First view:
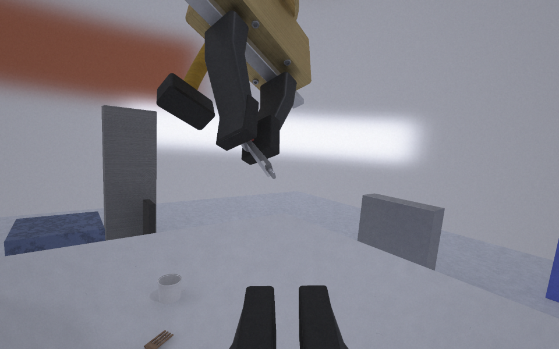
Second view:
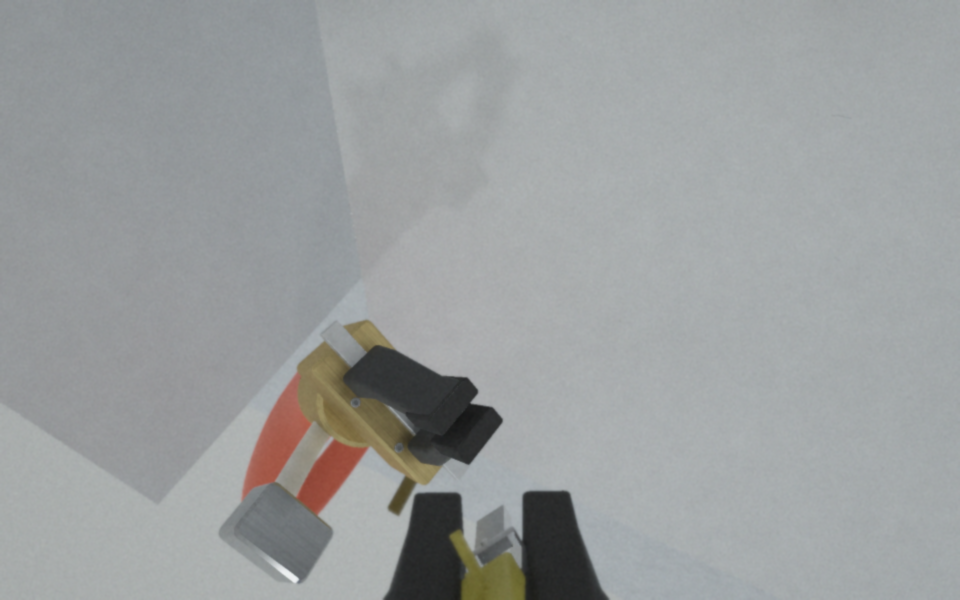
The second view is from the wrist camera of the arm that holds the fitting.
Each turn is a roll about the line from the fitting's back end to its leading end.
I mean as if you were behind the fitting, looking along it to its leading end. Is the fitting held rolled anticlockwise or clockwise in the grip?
anticlockwise
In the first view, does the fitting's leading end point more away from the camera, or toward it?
toward
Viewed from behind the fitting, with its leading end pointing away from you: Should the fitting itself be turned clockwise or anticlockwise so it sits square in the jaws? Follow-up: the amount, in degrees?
clockwise, 30 degrees
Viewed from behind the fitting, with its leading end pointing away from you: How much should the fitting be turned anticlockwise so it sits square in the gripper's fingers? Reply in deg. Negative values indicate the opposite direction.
-30
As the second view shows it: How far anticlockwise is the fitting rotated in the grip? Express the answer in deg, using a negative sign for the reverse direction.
30
